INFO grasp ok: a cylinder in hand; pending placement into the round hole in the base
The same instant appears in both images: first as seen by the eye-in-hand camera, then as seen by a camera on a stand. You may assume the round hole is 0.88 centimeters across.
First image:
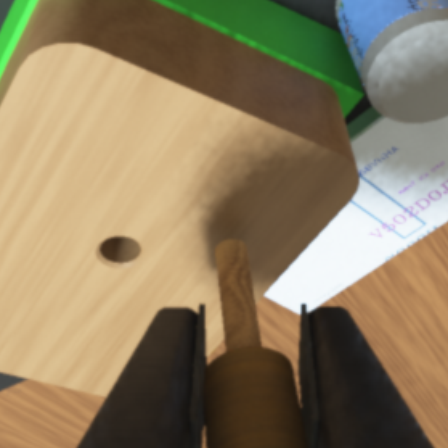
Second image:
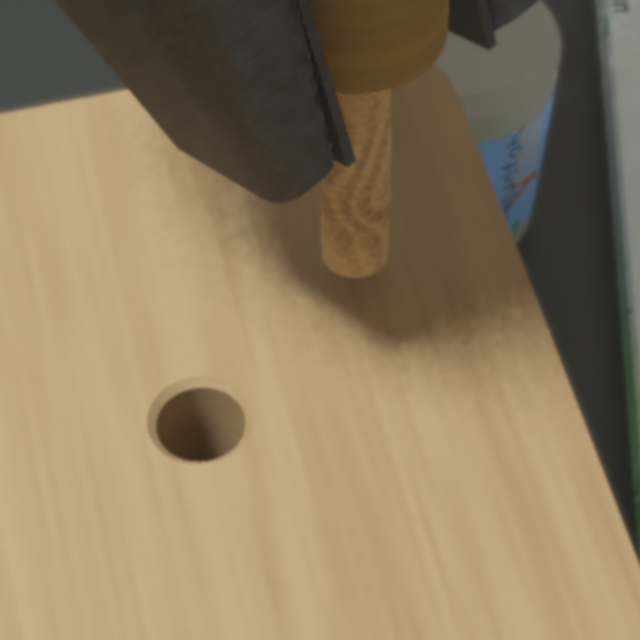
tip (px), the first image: (231,250)
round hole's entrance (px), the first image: (120,252)
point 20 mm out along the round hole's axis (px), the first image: (114,331)
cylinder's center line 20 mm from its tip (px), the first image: (241,328)
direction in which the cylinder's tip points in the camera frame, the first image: [-0.13, -0.61, 0.79]
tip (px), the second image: (355,252)
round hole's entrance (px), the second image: (200,419)
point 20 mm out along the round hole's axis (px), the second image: (185,293)
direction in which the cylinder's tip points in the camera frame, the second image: [0.04, 0.67, 0.74]
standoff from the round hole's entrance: 3.0 mm
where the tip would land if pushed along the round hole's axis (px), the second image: (355,271)
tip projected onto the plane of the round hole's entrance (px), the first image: (230,239)
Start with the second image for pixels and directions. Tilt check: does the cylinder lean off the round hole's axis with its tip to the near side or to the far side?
near side
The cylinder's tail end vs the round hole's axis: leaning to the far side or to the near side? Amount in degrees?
2.7 deg to the far side
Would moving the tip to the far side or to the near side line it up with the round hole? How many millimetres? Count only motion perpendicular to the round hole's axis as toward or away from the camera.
17.2 mm to the near side
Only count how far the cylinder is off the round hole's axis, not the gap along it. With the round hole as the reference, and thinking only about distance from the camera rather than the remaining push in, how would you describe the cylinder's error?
Further from the camera than the target
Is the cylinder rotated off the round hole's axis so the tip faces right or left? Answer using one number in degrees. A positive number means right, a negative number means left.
-0.9
